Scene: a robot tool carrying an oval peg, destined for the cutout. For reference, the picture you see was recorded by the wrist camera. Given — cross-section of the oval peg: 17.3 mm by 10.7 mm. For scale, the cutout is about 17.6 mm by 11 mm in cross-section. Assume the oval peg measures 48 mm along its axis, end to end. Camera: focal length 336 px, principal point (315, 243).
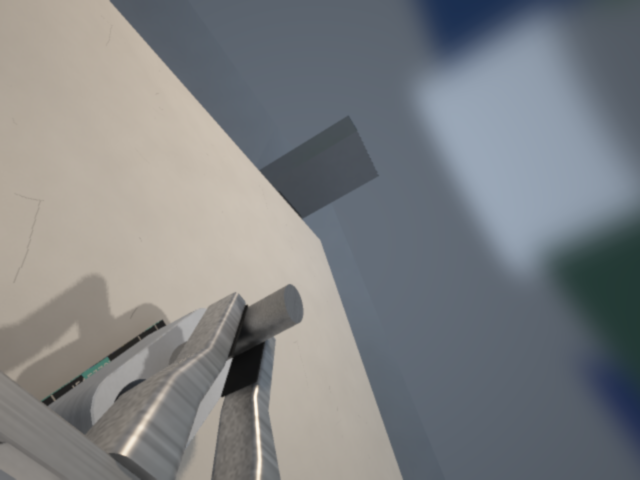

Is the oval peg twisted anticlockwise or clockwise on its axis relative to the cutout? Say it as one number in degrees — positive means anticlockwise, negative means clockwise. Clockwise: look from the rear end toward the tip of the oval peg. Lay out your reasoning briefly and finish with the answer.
Across its tip, its midline runs from (172, 353) to (192, 372)
Matched to the cutout, that would run from (174, 350) to (190, 375)
So it's rolled about 16° anticlockwise
Answer: 16
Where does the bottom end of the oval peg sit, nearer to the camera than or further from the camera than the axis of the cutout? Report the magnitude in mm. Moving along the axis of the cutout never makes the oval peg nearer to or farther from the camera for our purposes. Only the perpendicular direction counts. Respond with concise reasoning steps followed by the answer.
Tip at (182, 362), cutout at (135, 400)
Gap along the axis ≈ 7.0 mm
Pushed straight in, it lands at (167, 370)
Its miss has a component of 41.0 px further from the camera
Scale that way ≈ 2.43 px/mm
Offset = 41.0 / 2.43 = 16.9 mm
Answer: 16.9 mm further
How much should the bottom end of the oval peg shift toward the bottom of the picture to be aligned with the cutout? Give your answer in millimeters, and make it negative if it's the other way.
4.2
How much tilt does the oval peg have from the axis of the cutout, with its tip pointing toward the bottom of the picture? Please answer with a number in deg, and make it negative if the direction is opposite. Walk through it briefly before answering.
Tip at (182, 362)
30 mm back along its center line: (249, 326)
If it were straight, that would be at (252, 328)
The difference has a component of 2.4 px toward the top of the picture
At about 3.02 px/mm, that's 2.4 / 3.02 = 0.8 mm
Its rear end leans asin(0.8 / 30) = 2° that way, so its tip points toward the bottom of the picture
Answer: 2
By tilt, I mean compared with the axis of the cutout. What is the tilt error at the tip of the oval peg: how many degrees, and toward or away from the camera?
2° away from the camera
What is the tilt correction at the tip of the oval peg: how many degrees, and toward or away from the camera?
2° toward the camera
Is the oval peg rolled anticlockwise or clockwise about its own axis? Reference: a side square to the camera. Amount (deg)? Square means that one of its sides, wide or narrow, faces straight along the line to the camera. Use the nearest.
28° anticlockwise
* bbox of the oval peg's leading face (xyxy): [168, 343, 195, 384]
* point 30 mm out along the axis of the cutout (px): (212, 363)
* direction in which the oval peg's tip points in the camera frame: [-0.84, 0.49, 0.25]
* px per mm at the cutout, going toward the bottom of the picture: 3.3
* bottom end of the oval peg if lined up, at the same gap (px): (152, 392)
